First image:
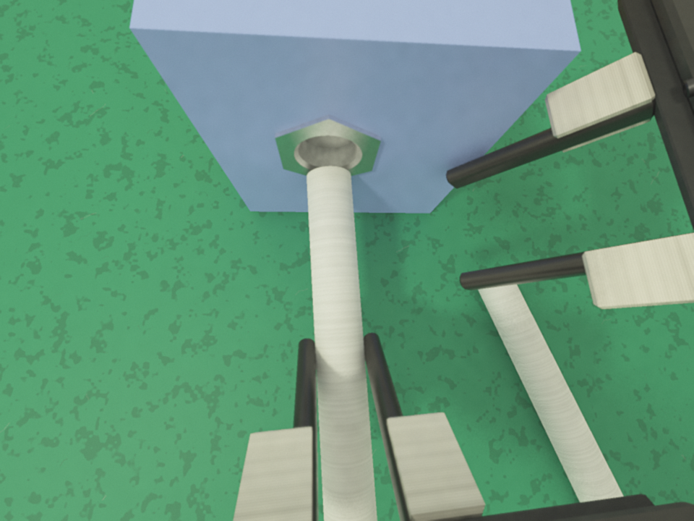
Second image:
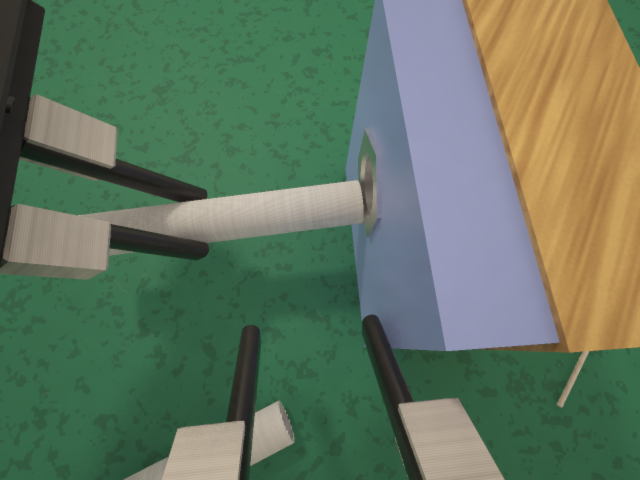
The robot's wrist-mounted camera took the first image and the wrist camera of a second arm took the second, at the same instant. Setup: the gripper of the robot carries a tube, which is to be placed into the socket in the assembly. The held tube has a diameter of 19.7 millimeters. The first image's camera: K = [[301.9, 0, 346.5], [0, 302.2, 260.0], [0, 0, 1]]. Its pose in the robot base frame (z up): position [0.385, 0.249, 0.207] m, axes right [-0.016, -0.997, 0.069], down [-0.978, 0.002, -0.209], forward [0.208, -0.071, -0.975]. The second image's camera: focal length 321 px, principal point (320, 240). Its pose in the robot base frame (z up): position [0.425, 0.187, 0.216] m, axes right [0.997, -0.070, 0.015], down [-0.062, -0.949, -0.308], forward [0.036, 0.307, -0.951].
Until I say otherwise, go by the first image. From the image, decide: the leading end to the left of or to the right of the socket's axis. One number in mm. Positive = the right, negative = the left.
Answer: 0

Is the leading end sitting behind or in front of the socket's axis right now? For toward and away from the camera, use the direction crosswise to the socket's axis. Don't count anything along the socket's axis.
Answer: behind

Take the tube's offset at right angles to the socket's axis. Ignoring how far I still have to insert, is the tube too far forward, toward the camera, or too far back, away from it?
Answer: It's too far back.

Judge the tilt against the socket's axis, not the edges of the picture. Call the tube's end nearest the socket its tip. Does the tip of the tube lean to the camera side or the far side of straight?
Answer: It leans to the camera side, by 2°.

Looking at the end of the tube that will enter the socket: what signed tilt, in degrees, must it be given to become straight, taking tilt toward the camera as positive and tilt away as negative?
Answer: -2°

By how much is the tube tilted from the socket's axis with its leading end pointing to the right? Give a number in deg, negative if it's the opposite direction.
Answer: -3

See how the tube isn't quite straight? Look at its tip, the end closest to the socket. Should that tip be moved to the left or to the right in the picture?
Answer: Right
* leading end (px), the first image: (328, 176)
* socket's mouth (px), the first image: (328, 156)
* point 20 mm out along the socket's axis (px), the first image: (328, 203)
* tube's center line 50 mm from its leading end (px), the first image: (335, 288)
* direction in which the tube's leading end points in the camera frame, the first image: [-0.07, -0.98, 0.17]
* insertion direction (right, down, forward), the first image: [-0.02, -0.98, 0.21]
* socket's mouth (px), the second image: (366, 185)
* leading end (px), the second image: (359, 201)
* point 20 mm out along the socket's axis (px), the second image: (317, 187)
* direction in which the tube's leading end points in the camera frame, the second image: [0.99, -0.13, 0.02]
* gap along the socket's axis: 1 mm
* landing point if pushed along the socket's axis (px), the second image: (361, 201)
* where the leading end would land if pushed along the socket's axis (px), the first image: (328, 175)

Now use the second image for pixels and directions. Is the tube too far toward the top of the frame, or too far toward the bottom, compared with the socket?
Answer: Too far toward the bottom

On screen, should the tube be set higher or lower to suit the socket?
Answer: higher

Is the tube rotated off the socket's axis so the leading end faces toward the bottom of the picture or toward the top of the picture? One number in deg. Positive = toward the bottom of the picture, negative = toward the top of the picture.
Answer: -4

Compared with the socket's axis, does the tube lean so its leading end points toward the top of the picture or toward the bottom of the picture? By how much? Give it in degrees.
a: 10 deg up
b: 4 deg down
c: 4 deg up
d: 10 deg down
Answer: c
